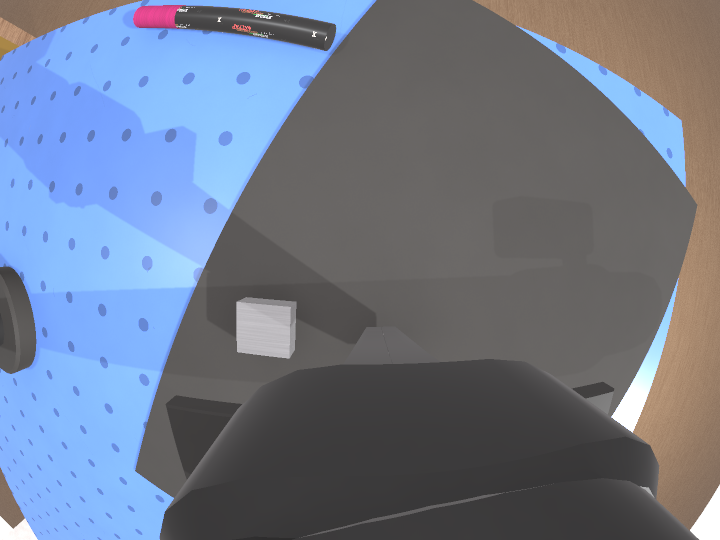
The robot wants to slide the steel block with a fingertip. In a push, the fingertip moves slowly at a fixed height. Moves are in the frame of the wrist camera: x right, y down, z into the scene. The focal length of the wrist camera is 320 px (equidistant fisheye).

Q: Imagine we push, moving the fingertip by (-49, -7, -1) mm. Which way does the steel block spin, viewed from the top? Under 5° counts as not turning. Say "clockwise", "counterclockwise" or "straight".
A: straight

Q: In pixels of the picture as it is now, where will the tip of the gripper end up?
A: (278, 327)
